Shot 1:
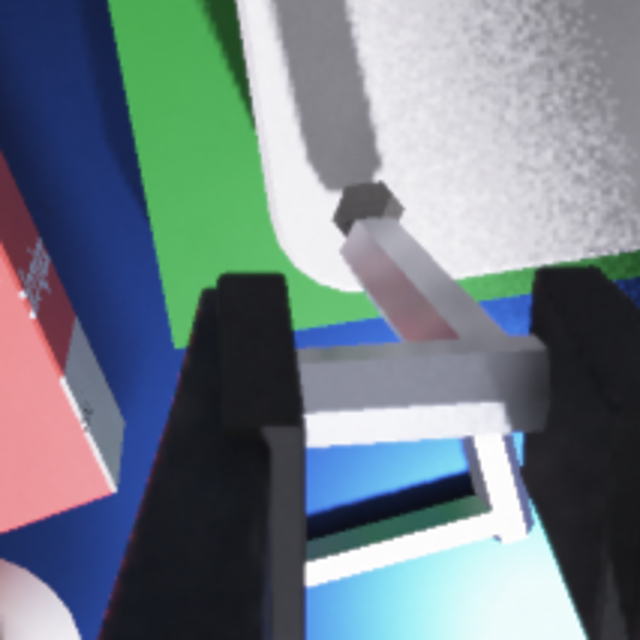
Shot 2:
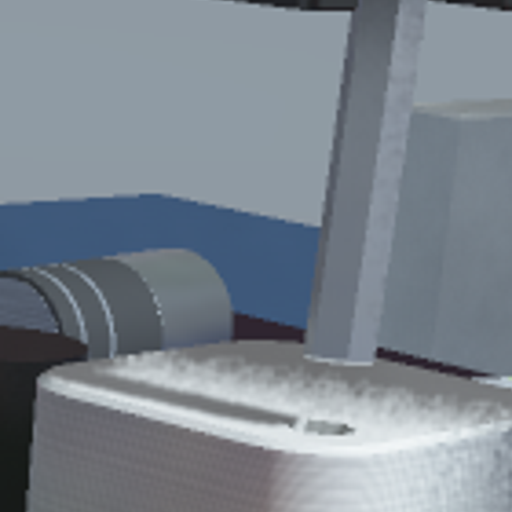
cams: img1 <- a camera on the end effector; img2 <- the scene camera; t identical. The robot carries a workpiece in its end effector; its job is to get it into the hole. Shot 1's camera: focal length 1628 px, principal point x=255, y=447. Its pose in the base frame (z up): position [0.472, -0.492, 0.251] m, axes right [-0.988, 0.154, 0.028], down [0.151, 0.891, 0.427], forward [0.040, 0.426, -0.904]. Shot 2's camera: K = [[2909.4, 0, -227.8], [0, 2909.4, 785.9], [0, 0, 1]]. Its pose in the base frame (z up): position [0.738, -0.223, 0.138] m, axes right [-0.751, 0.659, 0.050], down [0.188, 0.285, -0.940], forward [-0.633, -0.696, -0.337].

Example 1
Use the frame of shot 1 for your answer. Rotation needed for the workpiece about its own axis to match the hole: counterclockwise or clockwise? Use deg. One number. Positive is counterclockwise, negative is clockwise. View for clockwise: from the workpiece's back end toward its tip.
8

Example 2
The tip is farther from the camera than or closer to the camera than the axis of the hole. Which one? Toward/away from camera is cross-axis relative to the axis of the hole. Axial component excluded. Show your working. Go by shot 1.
Shot 1: tip at x=374, y=249, hole at x=368, y=214
Shot 2: tip at x=337, y=362, hole at x=320, y=427
Let g be the gap along the axis, d the offset away from shot 1's camera, and s the offset to the right in shot 1
s ≈ -0.5 mm
In shot 1 it looks 3.9 mm out along the axis: 0.31 g + 0.95 d = 3.9
In shot 2 it looks 7.7 mm out along the axis: 0.98 g - 0.1 d + 0.18 s = 7.7
Solving: g = 8.1 mm, d = 1.5 mm
Final answer: farther

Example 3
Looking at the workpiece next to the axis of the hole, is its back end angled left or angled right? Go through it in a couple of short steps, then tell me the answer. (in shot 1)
Tip at x=374, y=249
50 mm back along its center line: x=494, y=390
If it were straight, that would be at x=428, y=432
The difference has a component of 75.0 px right
At about 11.72 px/mm, that's 75.0 / 11.72 = 6.4 mm
Its back end leans asin(6.4 / 50) = 7° that way, so its tip points left
Final answer: right

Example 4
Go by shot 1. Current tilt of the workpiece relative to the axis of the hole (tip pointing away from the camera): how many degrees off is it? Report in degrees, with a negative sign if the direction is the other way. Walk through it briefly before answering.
Tip at x=374, y=249
50 mm back along its center line: x=494, y=390
If it were straight, that would be at x=428, y=432
The difference has a component of 20.0 px closer to the camera
At about 10.49 px/mm, that's 20.0 / 10.49 = 1.9 mm
Its back end leans asin(1.9 / 50) = 2° that way, so its tip points farther from the camera
Final answer: 2

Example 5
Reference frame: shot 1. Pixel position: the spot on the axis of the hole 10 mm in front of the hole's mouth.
x=376, y=241

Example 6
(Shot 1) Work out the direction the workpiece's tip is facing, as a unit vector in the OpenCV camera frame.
[-0.14, -0.35, 0.92]

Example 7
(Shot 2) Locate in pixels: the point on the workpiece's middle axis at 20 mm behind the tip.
x=362, y=188

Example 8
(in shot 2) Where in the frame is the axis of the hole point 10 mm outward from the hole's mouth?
x=330, y=343

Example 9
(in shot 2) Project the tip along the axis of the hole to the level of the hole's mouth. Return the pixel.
x=329, y=430

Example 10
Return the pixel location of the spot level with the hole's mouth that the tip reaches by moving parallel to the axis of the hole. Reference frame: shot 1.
x=367, y=227

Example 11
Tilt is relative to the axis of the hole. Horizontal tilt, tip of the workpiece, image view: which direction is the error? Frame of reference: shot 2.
Left

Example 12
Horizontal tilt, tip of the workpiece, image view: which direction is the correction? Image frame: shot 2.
Right
